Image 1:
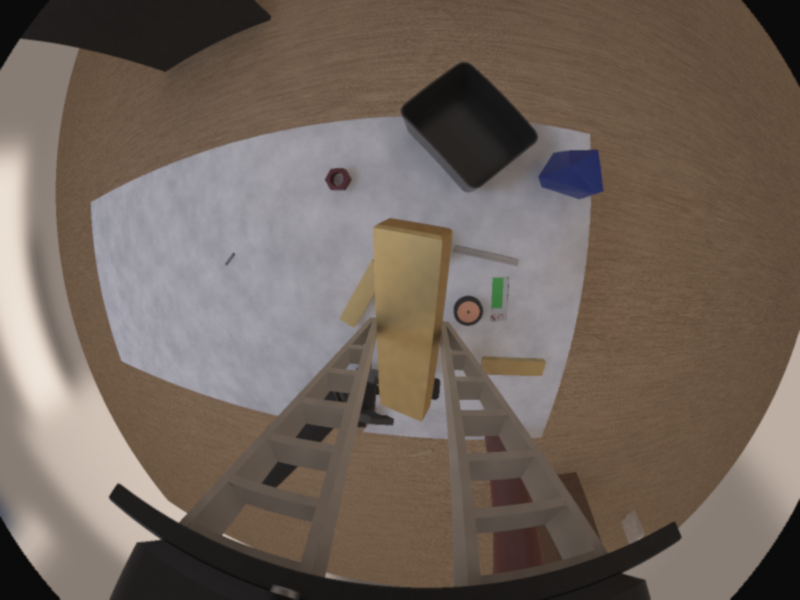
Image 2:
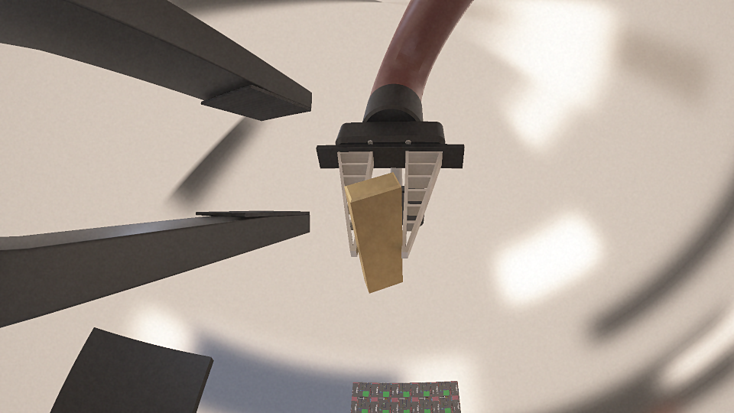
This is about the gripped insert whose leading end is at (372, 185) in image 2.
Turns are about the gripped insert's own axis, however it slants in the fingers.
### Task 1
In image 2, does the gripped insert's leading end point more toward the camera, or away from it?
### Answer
Toward
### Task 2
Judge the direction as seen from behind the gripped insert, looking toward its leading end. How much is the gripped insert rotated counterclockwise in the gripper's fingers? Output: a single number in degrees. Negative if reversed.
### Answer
-24
